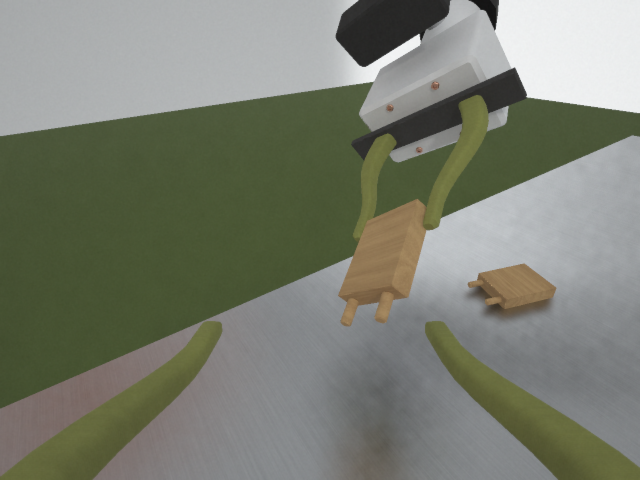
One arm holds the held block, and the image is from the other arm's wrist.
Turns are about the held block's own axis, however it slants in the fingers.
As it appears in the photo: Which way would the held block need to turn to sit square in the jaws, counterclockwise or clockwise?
clockwise
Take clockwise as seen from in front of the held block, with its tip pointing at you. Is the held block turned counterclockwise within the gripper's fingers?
yes
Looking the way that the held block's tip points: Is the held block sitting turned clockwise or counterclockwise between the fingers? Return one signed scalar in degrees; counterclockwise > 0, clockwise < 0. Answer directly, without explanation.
-10.7
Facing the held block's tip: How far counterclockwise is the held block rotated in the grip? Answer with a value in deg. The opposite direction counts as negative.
10.7
